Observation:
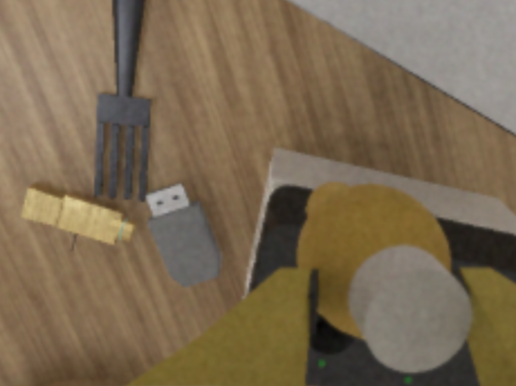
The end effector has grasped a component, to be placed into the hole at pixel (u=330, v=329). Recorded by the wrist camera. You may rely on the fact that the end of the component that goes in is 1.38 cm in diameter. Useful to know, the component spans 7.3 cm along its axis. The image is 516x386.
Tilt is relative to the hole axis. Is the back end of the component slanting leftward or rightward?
It slants rightward.

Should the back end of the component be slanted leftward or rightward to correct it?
It should be slanted leftward.

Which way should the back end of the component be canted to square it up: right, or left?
It should be canted left.

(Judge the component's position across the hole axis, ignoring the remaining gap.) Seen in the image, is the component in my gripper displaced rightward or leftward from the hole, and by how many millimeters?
Rightward, 5.6 mm

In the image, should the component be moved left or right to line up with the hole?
Left

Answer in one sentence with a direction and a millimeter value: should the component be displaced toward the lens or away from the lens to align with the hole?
It should be displaced 34.1 mm away from the lens.

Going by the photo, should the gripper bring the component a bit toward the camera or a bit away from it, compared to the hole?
A bit away from the camera, 34.1 mm.

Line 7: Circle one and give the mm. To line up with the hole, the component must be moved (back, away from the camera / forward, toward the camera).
Back, away from the camera, 34.1 mm
